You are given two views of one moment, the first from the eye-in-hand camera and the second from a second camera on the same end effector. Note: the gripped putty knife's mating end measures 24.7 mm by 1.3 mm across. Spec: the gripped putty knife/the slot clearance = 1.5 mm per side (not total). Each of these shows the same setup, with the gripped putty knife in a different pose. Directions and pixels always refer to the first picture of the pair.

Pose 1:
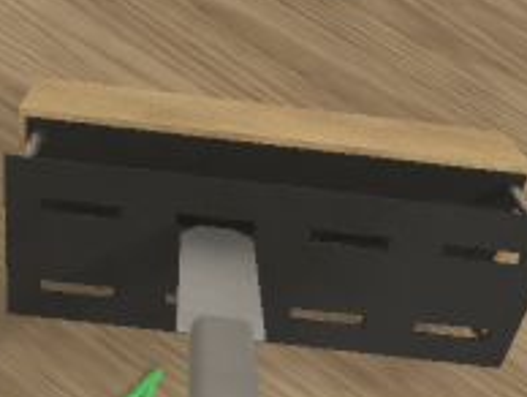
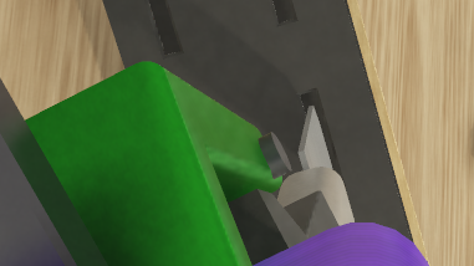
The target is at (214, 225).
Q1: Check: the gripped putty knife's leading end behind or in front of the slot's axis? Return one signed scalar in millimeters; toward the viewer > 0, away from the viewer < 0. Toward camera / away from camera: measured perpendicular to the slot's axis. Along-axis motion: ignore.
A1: 0.8
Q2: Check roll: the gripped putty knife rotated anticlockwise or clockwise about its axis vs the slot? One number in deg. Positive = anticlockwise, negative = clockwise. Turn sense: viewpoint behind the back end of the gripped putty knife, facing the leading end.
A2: 0
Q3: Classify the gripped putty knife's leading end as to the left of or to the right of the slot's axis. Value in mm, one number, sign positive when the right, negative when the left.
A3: 0.5
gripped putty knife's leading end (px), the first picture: (216, 228)
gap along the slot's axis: 4.3 mm

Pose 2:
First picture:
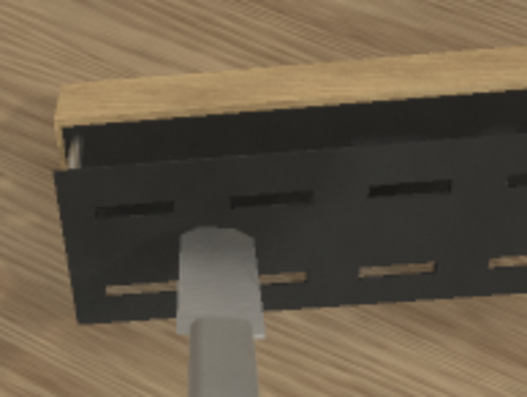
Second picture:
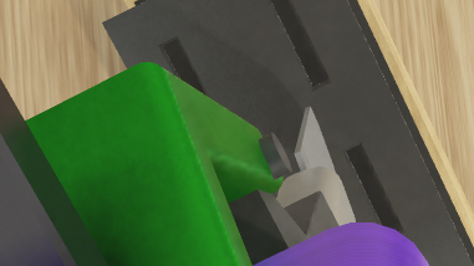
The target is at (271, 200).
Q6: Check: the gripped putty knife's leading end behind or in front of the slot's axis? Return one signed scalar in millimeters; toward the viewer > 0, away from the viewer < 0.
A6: -0.9
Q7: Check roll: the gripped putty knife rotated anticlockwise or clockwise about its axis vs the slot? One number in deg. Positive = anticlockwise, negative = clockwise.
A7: -6
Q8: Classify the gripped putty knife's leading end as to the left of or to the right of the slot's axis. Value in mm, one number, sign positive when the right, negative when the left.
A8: -20.6
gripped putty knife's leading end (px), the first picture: (216, 228)
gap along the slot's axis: 6.9 mm

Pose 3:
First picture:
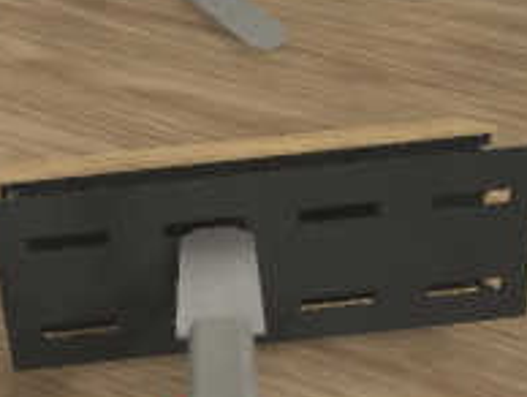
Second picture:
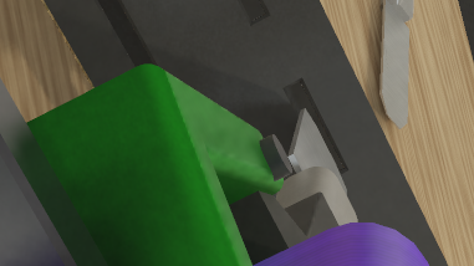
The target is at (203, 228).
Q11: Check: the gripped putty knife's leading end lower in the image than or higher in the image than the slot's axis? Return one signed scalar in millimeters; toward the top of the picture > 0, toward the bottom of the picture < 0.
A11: 0.3
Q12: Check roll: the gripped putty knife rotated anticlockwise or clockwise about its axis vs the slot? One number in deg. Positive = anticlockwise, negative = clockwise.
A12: 0
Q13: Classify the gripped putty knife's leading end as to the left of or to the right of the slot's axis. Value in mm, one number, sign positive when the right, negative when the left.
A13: 4.2
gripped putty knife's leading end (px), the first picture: (216, 228)
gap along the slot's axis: 2.3 mm

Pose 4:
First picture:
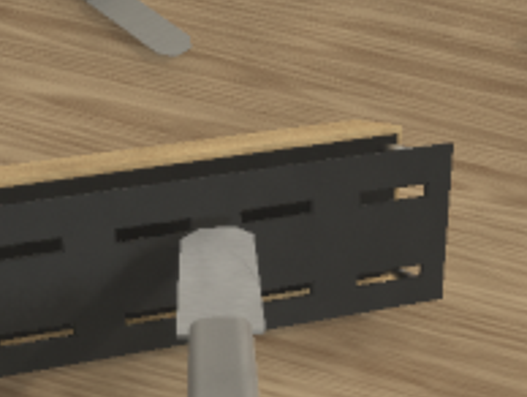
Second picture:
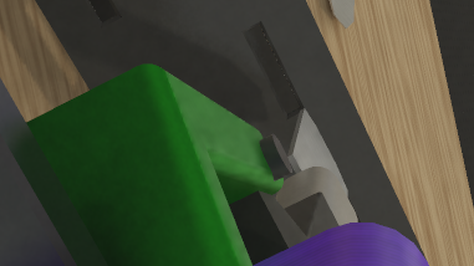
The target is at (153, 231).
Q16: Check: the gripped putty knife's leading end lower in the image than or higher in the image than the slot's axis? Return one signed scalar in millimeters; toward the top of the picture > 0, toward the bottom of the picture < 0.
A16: 3.5
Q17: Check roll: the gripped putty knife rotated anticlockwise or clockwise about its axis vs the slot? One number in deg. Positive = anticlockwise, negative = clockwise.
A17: 1
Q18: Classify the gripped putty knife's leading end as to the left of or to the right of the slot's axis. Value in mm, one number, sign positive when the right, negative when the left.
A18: 18.5
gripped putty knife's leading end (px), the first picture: (216, 228)
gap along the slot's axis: 17.3 mm

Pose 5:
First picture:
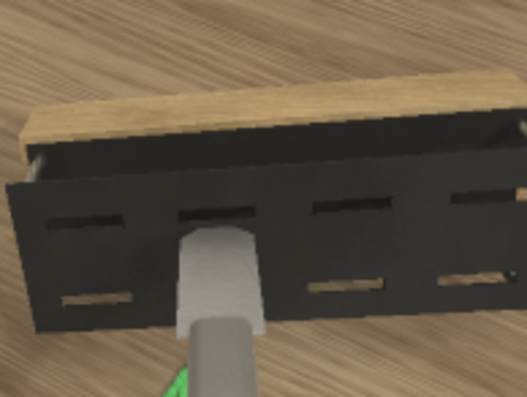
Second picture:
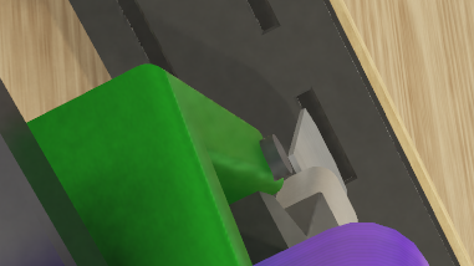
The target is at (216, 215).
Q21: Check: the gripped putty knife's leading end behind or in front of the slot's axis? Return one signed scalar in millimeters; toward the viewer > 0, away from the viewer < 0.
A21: 0.0
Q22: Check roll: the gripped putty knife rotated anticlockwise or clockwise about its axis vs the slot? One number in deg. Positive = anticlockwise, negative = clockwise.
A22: 0
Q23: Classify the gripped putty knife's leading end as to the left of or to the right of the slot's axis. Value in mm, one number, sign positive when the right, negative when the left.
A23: 0.0
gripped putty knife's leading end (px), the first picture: (216, 228)
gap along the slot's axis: 11.1 mm

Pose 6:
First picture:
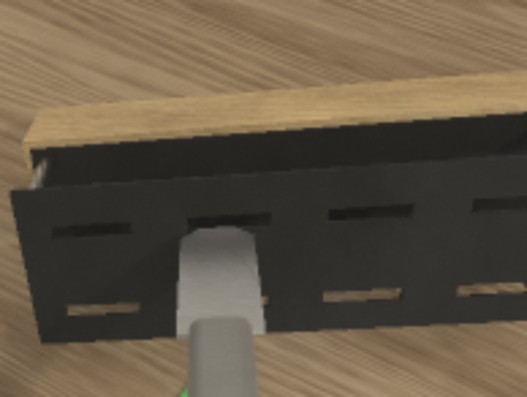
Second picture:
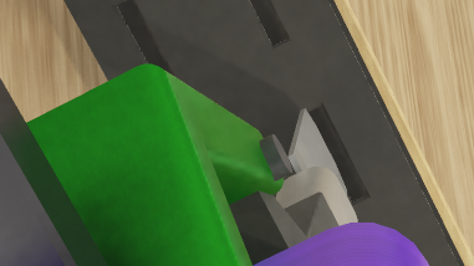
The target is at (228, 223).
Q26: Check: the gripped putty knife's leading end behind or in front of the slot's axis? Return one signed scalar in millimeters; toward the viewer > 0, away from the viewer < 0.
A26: -1.6
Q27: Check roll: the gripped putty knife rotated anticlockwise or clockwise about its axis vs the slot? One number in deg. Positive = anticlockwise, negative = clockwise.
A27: 0
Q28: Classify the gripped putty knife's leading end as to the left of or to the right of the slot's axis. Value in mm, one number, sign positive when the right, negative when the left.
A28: -4.1
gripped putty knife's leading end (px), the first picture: (216, 228)
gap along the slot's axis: 0.1 mm
